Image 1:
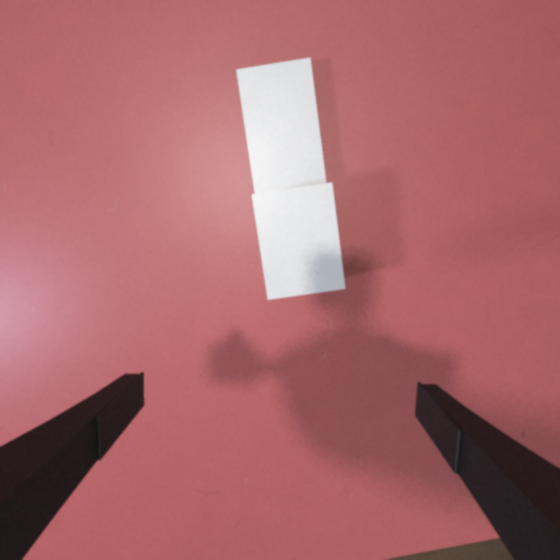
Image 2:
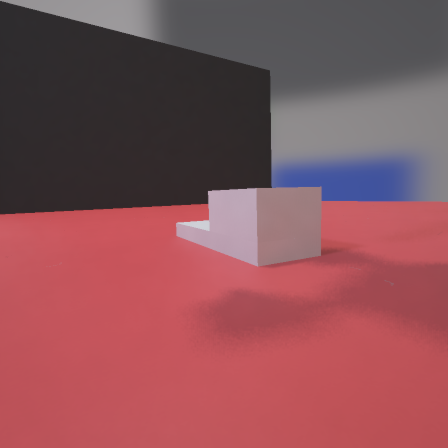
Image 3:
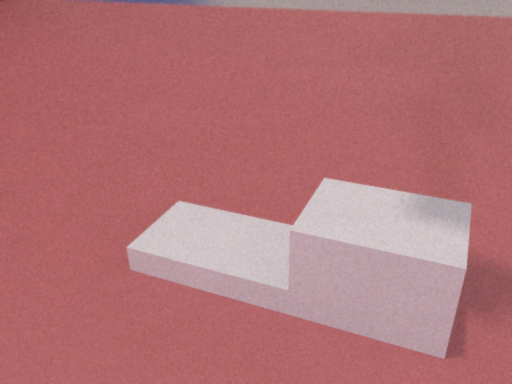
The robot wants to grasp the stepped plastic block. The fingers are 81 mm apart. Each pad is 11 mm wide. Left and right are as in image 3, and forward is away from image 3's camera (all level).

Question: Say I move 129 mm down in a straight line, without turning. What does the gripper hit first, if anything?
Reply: The table
